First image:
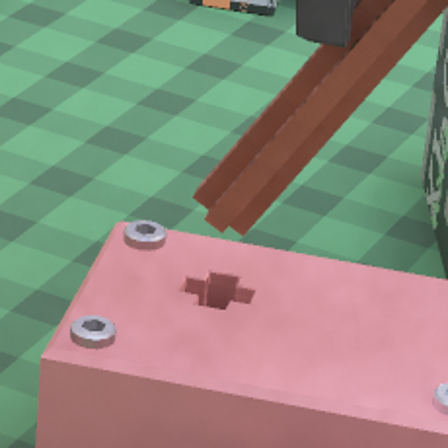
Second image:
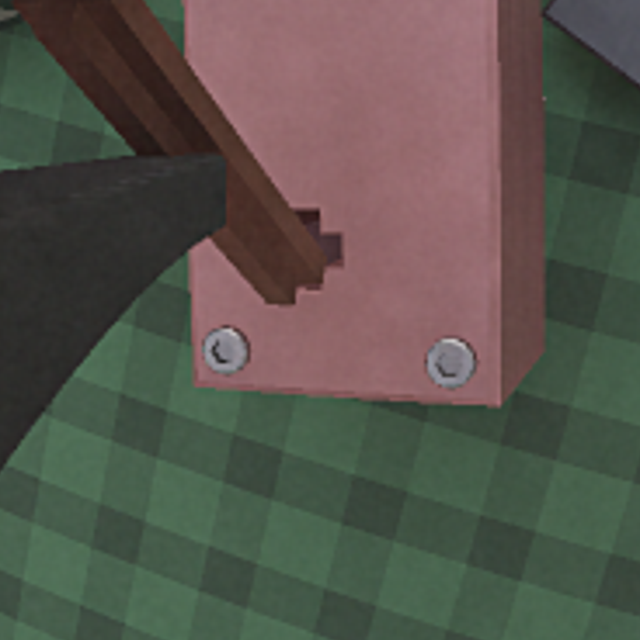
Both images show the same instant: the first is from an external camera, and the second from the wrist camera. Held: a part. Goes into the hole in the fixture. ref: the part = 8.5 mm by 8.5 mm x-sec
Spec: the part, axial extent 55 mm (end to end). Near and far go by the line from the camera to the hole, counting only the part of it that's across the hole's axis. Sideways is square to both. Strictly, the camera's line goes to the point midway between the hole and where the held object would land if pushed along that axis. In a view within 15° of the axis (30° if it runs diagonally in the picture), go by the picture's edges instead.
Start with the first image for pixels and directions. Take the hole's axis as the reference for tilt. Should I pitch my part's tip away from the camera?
No.
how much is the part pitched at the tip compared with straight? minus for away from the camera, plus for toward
-6.6°
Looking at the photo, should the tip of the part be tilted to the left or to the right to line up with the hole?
To the right.
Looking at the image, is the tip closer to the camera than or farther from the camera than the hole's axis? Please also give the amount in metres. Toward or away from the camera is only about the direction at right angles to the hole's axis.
0.003 m closer
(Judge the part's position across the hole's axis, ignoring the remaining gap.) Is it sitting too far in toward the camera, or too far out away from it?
Too far in toward the camera
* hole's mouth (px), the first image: [217, 289]
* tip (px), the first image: [220, 212]
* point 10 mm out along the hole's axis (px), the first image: [223, 225]
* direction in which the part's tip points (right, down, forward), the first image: [-0.59, 0.63, 0.51]
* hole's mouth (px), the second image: [302, 250]
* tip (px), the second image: [287, 269]
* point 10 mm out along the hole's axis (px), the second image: [272, 262]
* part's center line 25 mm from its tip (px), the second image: [206, 166]
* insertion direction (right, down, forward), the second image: [0.33, -0.01, 0.94]
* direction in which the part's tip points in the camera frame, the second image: [0.29, 0.51, 0.81]
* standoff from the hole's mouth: 0.014 m
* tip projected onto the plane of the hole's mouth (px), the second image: [328, 251]
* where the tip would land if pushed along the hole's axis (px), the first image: [211, 300]
